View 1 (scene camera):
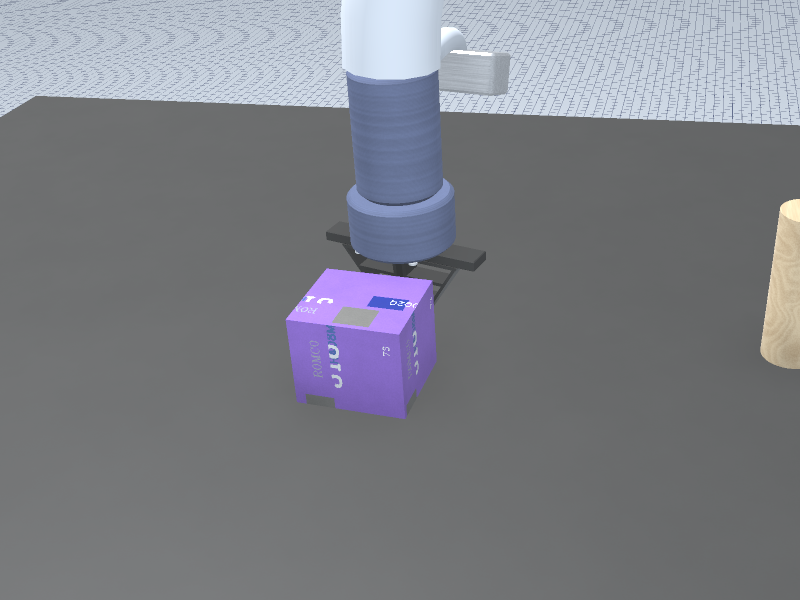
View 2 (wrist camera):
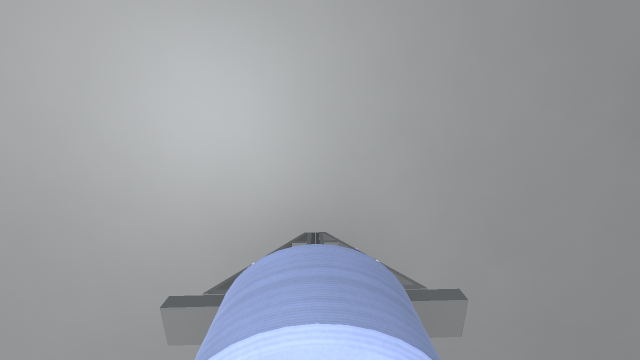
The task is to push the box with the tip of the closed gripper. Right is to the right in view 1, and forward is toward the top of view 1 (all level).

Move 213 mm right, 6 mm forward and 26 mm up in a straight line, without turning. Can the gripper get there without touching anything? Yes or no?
No
